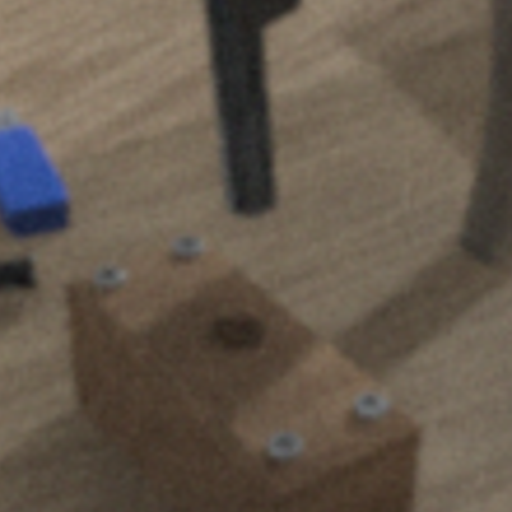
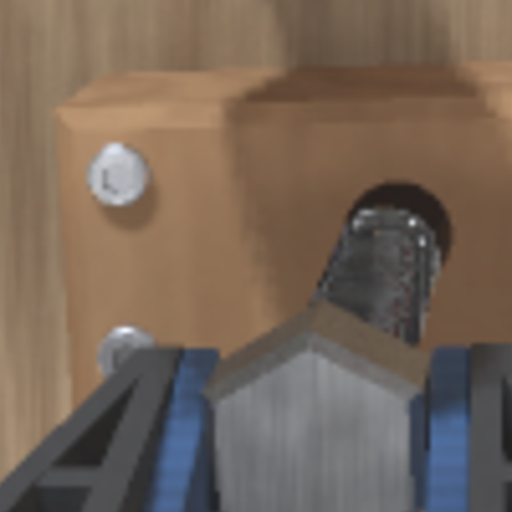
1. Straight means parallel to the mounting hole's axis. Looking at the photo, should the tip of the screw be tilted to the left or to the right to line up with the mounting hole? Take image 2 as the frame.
To the left.
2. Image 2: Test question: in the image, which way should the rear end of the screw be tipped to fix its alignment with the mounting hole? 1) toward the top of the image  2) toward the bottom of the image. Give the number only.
1
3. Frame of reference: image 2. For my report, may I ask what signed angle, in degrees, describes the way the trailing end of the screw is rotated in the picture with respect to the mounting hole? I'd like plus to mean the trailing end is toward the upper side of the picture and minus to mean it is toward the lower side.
-4°
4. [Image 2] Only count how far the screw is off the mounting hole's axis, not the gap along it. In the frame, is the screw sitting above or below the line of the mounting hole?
Above
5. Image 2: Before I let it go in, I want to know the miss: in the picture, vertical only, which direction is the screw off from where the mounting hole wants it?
Up
